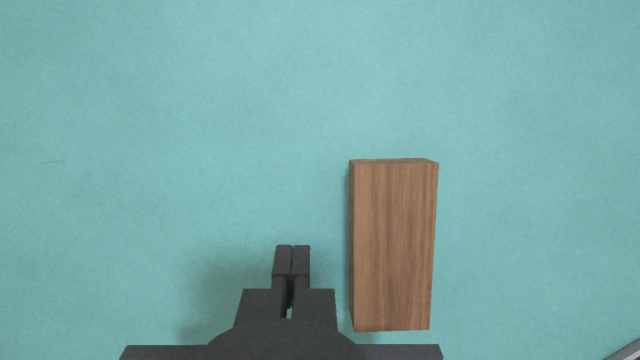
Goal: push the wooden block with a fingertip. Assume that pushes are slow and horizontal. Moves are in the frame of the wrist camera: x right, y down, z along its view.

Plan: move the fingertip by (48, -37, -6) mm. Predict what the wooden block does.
It slides, and turns clockwise by about 25° (seen from above).

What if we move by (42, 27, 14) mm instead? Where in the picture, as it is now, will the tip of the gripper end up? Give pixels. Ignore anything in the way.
(368, 301)

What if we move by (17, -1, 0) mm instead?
(324, 259)

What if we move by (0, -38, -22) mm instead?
(289, 192)

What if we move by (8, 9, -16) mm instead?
(307, 289)
